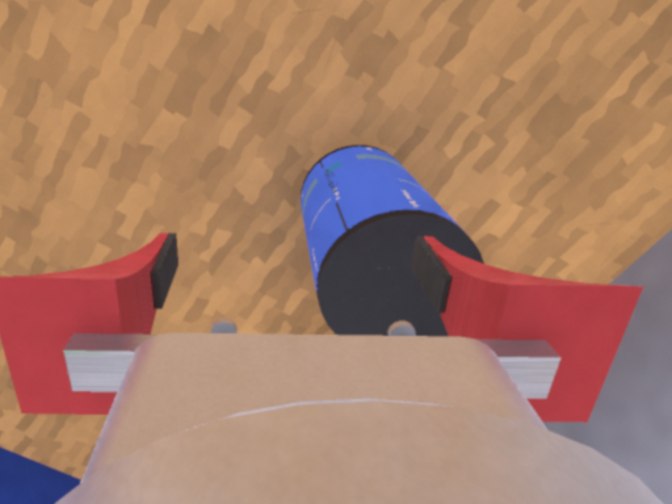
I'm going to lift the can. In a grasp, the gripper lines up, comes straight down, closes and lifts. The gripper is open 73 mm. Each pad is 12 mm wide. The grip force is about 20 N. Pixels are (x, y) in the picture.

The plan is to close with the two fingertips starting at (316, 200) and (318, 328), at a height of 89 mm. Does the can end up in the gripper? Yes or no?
No
